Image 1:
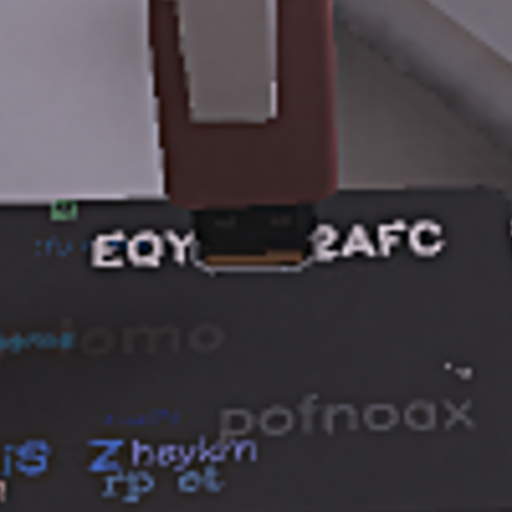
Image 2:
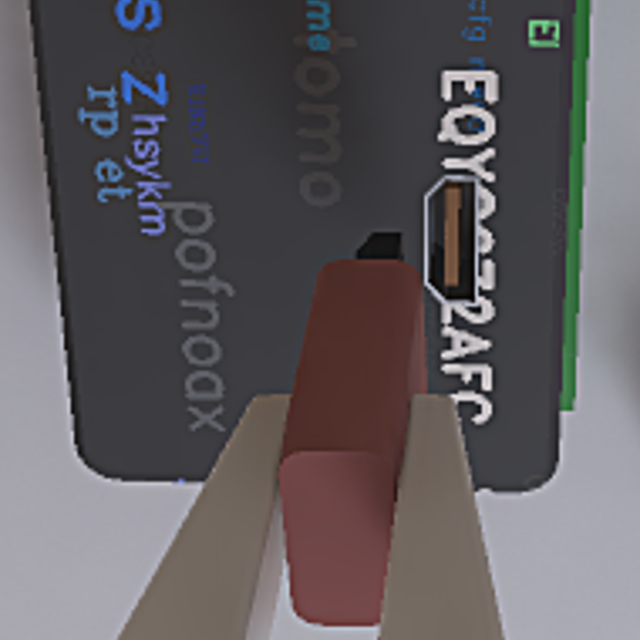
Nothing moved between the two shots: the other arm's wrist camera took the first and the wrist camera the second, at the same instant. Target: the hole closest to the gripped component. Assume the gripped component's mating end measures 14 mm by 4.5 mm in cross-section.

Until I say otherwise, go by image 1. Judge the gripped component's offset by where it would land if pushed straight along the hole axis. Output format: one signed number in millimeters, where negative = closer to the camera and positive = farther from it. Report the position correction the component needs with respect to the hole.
6
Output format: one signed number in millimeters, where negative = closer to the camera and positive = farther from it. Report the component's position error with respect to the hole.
-6
